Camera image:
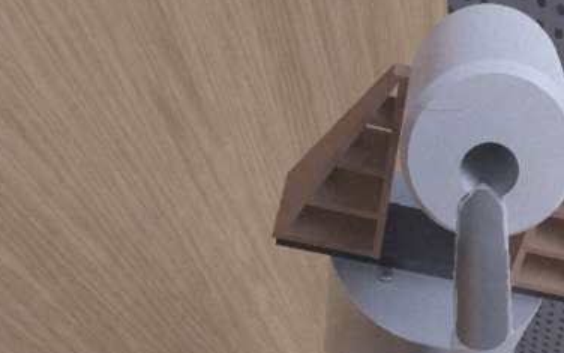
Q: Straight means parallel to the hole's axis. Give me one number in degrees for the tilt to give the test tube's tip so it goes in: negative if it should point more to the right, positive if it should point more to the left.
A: +2°
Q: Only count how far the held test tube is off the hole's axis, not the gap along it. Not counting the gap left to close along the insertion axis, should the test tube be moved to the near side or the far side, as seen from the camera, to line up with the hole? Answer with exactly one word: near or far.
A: far
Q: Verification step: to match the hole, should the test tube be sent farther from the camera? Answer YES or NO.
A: YES
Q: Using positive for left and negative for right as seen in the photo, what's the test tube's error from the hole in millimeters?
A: +1.8 mm
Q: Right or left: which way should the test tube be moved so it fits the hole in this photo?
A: right
